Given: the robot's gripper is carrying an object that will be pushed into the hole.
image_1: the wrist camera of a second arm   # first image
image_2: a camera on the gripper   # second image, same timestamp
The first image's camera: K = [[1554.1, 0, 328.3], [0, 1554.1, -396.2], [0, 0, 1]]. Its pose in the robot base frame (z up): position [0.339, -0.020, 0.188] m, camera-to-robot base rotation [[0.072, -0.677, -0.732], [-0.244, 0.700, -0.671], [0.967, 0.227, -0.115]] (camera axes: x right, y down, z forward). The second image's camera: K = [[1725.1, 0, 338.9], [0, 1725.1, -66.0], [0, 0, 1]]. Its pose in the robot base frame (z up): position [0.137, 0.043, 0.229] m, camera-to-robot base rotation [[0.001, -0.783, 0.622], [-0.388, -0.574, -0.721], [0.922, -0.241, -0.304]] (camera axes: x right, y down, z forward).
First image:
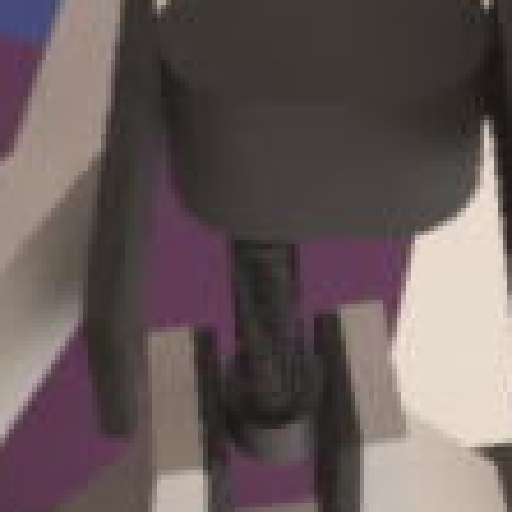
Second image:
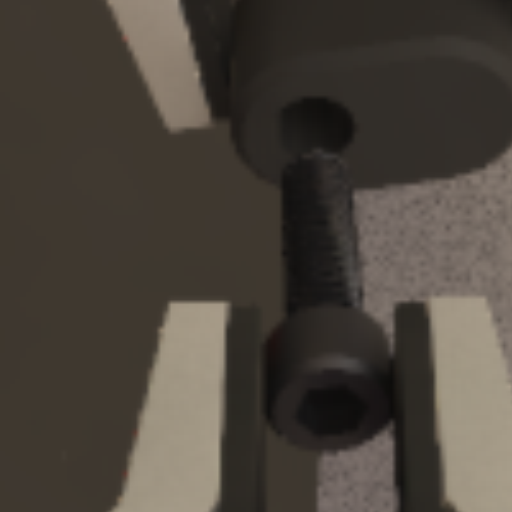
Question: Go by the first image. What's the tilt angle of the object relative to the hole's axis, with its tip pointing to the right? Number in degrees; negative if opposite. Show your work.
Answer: Tip at (261, 224)
20 mm back along its center line: (273, 381)
If it were straight, that would be at (267, 373)
The difference has a component of 5.7 px to the right
At about 11.18 px/mm, that's 5.7 / 11.18 = 0.5 mm
Its tail end leans asin(0.5 / 20) = 1° that way, so its tip points to the left
Final answer: -1
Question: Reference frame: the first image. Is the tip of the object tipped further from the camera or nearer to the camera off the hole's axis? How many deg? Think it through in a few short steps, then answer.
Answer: Tip at (261, 224)
20 mm back along its center line: (273, 381)
If it were straight, that would be at (267, 373)
The difference has a component of 8.3 px nearer to the camera
At about 10.34 px/mm, that's 8.3 / 10.34 = 0.8 mm
Its tail end leans asin(0.8 / 20) = 2° that way, so its tip points further from the camera
Final answer: Further, 2 degrees
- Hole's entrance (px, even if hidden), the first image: (258, 177)
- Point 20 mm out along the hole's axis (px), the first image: (265, 333)
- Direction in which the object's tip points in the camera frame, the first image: [-0.04, -0.89, -0.46]
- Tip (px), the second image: (316, 177)
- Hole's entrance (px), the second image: (314, 128)
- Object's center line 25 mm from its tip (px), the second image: (330, 407)
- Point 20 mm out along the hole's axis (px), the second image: (319, 301)
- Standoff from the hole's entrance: 6.0 mm
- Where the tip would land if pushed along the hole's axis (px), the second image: (314, 130)
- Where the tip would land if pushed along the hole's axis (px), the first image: (259, 175)
